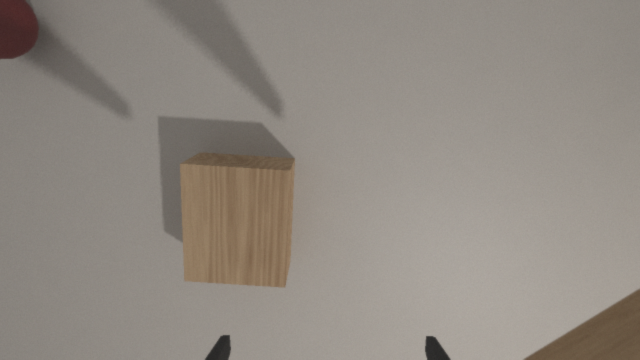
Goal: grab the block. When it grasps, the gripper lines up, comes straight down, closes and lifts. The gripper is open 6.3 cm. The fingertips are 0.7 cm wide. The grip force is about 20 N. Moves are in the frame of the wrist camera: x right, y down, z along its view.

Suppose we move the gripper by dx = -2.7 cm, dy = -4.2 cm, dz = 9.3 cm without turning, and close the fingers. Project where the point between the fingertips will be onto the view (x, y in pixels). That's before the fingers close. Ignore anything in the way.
(276, 199)

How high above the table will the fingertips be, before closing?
-0.4 cm

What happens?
A finger hits the block on the way in.

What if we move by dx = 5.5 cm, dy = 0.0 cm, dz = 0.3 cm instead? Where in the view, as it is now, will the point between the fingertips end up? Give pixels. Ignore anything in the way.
(492, 339)

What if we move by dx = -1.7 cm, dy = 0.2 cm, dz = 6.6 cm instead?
(291, 289)

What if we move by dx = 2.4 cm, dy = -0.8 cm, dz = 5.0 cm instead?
(376, 278)

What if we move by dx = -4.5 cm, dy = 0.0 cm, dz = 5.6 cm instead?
(230, 291)

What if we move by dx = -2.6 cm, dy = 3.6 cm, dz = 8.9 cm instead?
(277, 337)

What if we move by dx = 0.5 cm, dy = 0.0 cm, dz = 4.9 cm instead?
(337, 295)
